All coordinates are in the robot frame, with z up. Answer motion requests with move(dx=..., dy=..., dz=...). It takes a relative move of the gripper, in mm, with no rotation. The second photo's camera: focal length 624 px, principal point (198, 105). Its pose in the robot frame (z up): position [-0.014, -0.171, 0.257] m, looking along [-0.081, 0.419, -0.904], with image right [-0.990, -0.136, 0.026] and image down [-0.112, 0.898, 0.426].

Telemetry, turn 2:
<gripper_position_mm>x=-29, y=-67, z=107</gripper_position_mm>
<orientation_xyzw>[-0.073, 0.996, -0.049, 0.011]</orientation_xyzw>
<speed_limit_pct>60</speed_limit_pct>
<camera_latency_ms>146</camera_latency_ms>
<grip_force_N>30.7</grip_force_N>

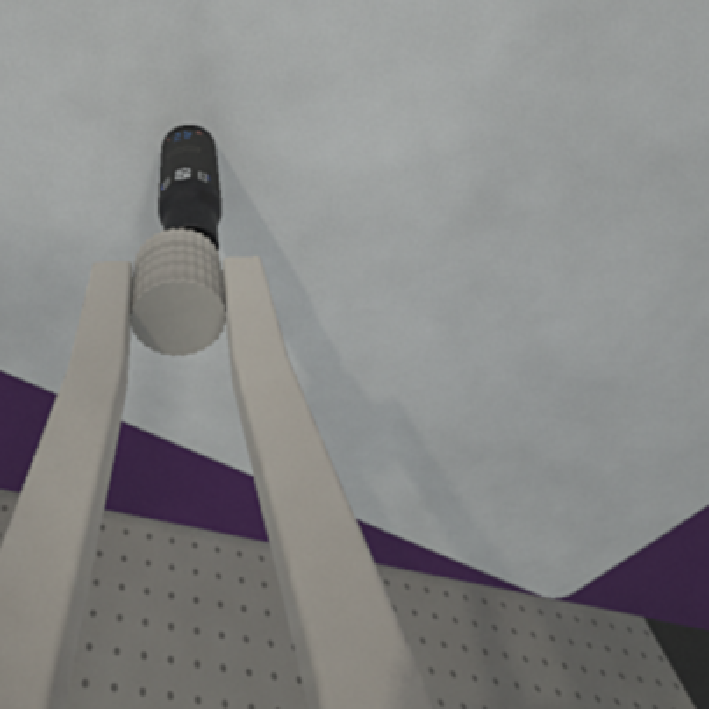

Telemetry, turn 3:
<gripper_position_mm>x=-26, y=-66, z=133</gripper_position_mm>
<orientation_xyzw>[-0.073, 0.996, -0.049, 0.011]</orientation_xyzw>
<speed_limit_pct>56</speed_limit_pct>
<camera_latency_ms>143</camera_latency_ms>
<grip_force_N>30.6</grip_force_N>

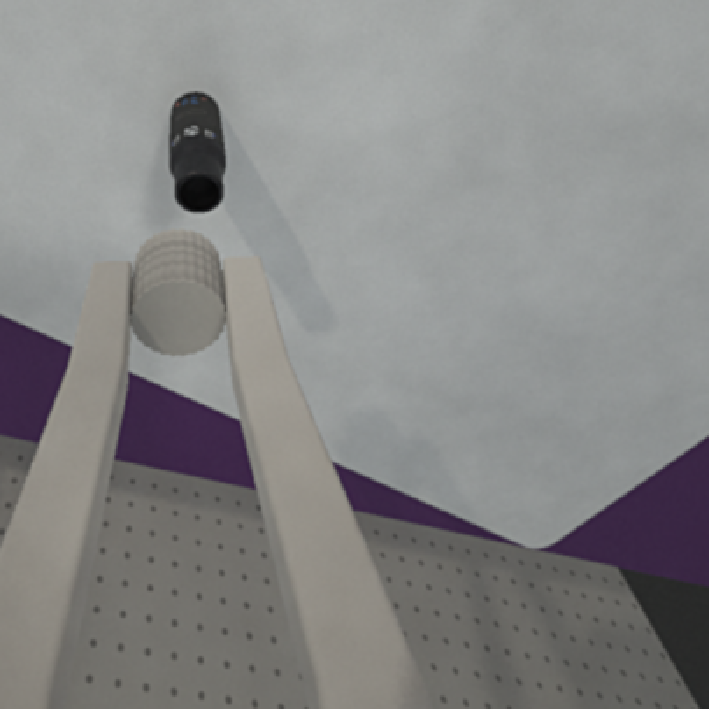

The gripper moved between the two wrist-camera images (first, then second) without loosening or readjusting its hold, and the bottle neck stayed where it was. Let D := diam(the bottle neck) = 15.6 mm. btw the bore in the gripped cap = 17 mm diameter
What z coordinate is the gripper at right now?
133 mm

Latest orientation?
[-0.073, 0.996, -0.049, 0.011]
